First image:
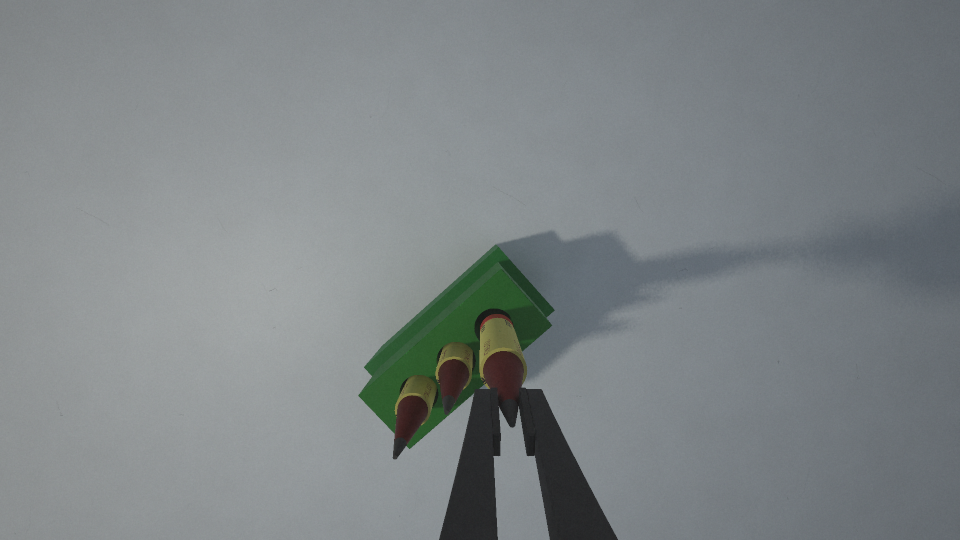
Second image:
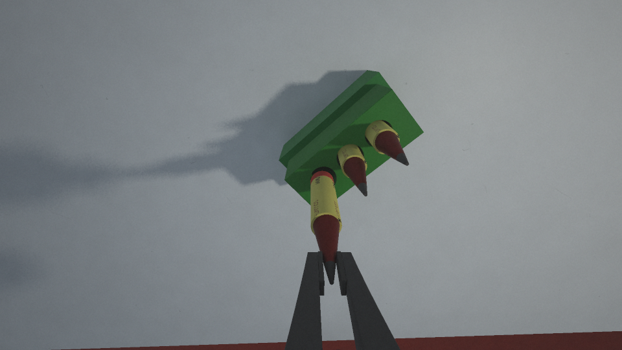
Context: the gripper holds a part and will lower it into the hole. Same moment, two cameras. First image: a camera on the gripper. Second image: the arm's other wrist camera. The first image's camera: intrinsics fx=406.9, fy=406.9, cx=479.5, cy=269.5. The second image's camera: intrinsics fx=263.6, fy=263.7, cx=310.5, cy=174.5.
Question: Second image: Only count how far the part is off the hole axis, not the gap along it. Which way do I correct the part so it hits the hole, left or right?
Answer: right
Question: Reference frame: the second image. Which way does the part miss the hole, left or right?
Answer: left
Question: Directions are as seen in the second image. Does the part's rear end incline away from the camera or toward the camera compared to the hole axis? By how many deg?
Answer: 0 deg
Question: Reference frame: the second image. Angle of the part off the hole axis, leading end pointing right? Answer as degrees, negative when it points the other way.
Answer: 0
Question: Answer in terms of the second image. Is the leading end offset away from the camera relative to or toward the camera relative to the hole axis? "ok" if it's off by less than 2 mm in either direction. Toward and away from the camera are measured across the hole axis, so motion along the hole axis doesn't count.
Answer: ok
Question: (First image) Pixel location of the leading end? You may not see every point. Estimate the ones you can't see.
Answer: (496, 330)
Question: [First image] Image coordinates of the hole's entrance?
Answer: (494, 327)
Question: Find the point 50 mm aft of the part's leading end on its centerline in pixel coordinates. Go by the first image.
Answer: (502, 363)
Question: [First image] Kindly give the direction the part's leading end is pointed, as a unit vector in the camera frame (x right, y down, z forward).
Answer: [0.00, -0.10, 1.00]
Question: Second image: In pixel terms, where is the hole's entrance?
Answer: (323, 178)
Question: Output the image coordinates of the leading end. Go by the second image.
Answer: (322, 180)
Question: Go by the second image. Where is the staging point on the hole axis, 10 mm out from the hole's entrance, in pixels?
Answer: (324, 184)
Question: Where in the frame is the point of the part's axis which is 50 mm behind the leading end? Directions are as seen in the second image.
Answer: (325, 218)
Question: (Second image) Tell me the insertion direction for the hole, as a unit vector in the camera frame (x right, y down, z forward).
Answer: [0.00, -0.40, 0.92]
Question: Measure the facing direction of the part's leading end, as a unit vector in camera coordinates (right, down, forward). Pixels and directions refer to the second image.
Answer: [0.00, -0.39, 0.92]
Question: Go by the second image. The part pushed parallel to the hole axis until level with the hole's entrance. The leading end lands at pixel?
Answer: (321, 178)
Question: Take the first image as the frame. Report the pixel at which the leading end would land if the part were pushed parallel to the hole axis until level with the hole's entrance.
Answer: (496, 328)
